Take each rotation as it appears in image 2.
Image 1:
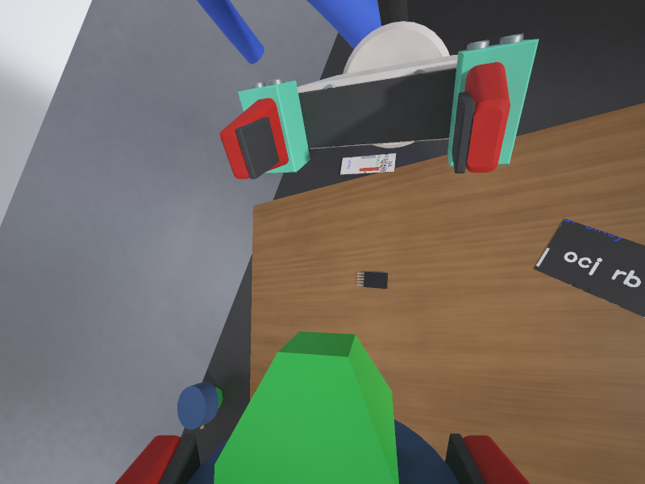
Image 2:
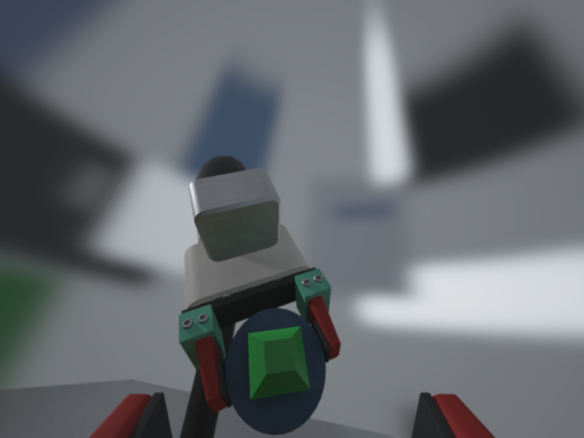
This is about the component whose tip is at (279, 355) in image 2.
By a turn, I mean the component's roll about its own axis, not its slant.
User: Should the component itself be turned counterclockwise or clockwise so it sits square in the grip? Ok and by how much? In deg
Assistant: counterclockwise, 12.6°
